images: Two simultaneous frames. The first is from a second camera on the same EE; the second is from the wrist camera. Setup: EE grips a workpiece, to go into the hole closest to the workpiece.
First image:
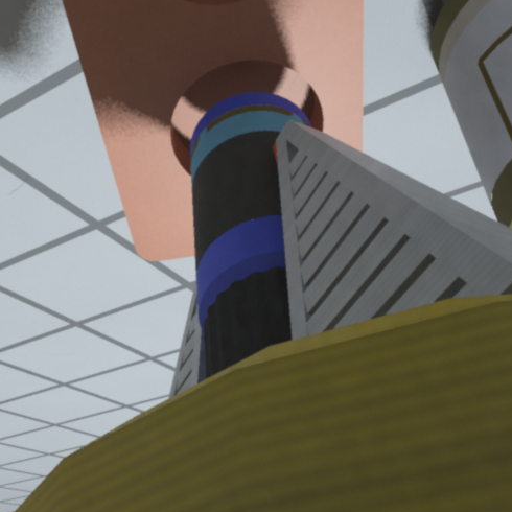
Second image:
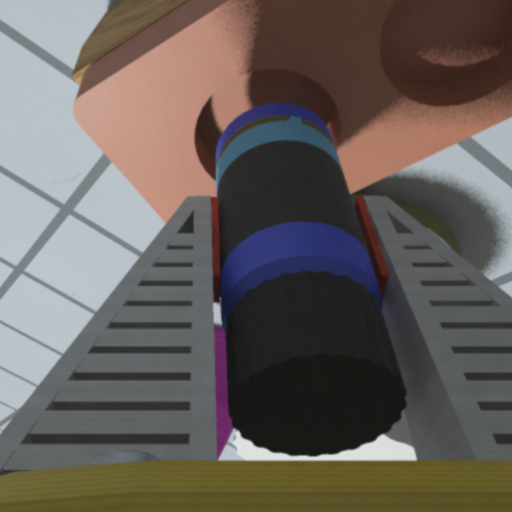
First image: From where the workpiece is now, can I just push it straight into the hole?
Yes. It's lined up and straight, so push it straight in.
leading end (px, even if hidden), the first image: (250, 141)
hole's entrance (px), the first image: (246, 131)
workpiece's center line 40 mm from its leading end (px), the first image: (283, 317)
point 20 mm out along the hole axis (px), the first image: (259, 200)
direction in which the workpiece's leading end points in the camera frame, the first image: [0.00, -0.64, 0.77]
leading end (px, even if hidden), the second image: (273, 149)
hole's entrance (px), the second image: (267, 137)
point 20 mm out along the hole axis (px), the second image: (278, 204)
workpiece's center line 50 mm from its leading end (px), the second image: (312, 385)
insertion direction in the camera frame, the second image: [-0.01, -0.64, 0.77]
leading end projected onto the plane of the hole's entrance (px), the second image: (271, 137)
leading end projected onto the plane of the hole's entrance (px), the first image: (247, 128)
